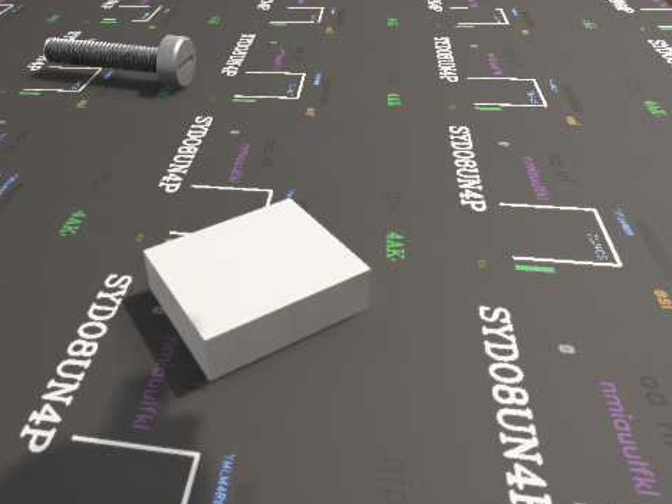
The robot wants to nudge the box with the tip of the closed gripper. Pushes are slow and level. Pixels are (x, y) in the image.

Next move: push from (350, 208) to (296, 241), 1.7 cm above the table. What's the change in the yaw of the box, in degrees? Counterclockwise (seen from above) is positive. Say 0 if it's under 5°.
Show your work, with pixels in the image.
In the image, it goes mostly left.
The center of mass is at (254, 279). Projected to the push's height, it's at (253, 268).
The push's line passes through the center of mass.
Pushing left, through the center of mass, slides it with almost no turn.
Answer: 0
